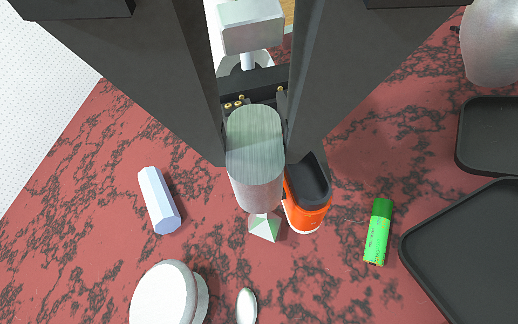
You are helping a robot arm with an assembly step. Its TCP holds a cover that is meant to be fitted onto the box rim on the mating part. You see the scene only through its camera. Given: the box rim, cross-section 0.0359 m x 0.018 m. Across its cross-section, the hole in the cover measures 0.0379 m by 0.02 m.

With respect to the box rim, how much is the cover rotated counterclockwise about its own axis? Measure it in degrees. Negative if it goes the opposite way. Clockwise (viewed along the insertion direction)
-12
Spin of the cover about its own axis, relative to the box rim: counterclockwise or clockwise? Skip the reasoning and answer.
Clockwise
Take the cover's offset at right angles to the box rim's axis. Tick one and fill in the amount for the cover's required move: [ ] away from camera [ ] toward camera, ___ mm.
Away from camera, 4 mm
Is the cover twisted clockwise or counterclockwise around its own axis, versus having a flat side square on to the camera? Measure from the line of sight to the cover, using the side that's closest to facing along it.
Clockwise
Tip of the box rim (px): (306, 172)
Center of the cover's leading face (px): (258, 176)
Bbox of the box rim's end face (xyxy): [283, 145, 331, 204]
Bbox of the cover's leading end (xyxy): [236, 144, 282, 214]
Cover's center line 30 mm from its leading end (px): (254, 142)
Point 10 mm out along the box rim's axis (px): (309, 162)
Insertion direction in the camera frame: [0.05, 0.53, 0.85]
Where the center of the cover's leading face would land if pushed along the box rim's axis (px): (258, 176)
